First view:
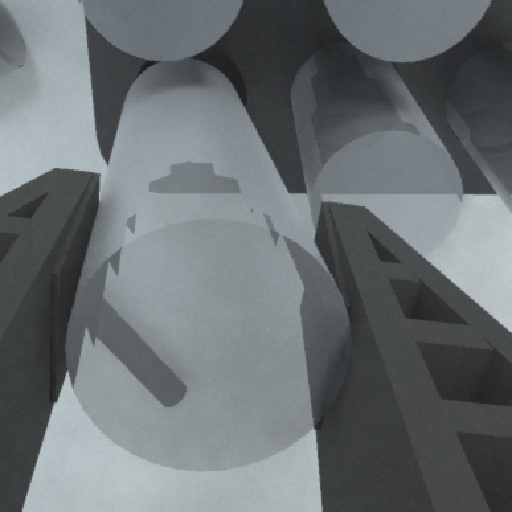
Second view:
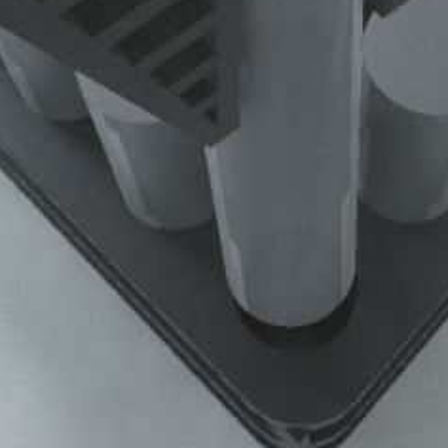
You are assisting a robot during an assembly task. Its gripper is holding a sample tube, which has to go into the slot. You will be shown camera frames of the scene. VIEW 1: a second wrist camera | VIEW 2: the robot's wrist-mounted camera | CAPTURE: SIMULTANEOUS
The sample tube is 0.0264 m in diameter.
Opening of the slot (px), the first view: (190, 98)
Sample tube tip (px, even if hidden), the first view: (182, 118)
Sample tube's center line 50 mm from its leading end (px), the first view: (190, 180)
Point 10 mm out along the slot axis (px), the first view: (187, 111)
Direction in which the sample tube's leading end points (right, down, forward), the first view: [-0.10, -0.39, 0.92]
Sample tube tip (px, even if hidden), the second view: (290, 264)
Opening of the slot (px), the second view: (295, 285)
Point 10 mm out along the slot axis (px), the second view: (295, 273)
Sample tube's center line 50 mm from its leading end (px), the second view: (281, 137)
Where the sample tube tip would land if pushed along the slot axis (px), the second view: (291, 286)
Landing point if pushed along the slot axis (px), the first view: (187, 96)
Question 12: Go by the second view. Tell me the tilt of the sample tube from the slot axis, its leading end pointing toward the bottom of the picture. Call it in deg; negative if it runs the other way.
+9
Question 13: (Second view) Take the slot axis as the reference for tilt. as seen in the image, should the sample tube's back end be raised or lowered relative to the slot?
it should be lowered.
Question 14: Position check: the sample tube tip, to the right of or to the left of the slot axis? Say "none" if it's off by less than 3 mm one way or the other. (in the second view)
none
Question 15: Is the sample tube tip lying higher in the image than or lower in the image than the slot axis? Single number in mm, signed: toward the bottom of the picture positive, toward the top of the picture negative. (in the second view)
0
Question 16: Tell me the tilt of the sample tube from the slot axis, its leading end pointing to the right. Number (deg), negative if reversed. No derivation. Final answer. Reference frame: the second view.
+1
